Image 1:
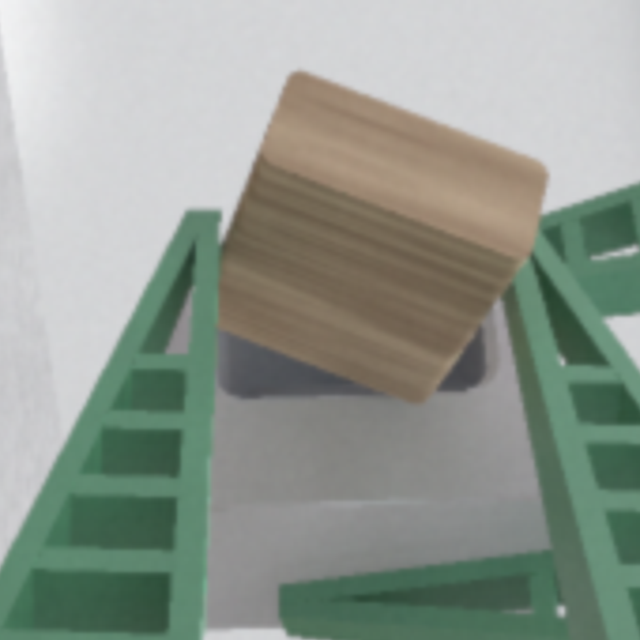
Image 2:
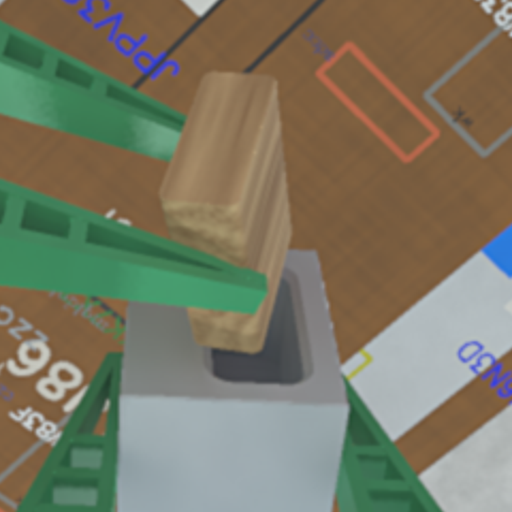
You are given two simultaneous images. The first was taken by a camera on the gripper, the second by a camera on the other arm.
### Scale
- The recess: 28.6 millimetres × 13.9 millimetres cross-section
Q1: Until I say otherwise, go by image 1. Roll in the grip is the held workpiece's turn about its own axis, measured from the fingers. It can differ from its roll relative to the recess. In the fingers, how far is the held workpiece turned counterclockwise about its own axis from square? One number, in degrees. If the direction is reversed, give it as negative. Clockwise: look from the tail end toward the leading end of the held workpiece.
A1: -16

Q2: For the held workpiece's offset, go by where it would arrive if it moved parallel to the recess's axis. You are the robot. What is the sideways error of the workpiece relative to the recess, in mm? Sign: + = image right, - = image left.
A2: -2.6 mm

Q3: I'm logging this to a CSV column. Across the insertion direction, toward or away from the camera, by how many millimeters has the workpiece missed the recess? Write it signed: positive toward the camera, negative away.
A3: 1.7

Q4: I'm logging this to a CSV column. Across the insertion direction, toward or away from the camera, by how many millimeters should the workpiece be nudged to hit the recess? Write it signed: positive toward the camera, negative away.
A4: -1.7

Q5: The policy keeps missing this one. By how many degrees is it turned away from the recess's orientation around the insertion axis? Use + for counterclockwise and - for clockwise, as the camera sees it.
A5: -16°

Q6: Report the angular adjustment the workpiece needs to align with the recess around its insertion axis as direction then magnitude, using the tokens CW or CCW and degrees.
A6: CCW 16

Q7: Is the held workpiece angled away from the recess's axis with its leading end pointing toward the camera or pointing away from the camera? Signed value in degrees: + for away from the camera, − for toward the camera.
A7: +12

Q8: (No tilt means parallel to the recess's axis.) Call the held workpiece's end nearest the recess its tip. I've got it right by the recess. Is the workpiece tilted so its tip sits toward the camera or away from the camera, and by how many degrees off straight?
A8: Tip away from the camera, 12°

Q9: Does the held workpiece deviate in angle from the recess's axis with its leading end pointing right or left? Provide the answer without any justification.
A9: left

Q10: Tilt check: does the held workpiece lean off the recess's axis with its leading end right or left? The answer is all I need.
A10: left

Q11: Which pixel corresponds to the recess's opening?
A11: [349, 332]

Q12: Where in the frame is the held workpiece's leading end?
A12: [323, 318]

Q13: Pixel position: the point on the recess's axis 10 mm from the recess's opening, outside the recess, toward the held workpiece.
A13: [344, 274]

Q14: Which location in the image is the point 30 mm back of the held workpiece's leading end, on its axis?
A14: [399, 177]

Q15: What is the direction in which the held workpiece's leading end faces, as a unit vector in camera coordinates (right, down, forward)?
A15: [-0.19, 0.61, 0.77]

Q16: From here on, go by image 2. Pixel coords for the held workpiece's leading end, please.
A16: [244, 282]

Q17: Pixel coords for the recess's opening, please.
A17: [254, 318]

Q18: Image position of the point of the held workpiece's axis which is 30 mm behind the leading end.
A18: [222, 148]

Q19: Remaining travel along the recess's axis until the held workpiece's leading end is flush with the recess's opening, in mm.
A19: 5.1 mm

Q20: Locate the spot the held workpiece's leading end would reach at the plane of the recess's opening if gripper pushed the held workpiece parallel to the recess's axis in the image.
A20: [241, 308]

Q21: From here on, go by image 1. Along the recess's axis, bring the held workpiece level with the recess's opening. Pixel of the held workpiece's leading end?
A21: [326, 347]
